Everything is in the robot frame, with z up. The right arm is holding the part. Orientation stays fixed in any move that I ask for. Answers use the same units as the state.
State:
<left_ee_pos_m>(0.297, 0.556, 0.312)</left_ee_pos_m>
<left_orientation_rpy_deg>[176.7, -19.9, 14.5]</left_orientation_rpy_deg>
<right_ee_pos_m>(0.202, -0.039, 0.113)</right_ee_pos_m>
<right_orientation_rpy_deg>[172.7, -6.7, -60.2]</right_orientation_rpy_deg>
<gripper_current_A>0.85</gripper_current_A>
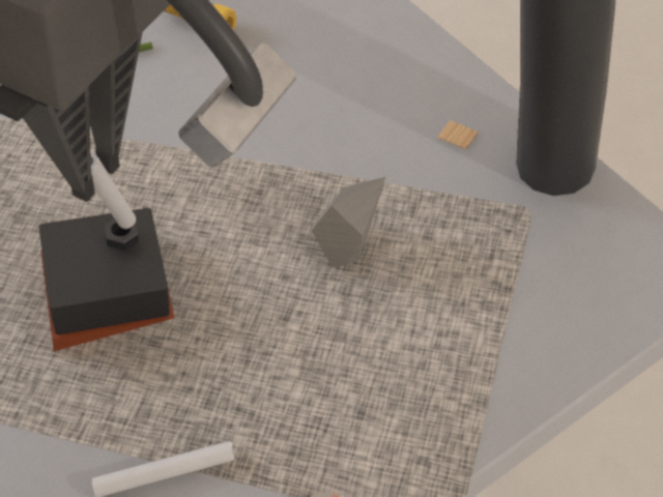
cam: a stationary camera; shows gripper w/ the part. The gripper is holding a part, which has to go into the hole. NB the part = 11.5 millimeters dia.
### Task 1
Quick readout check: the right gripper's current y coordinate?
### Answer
-0.039 m
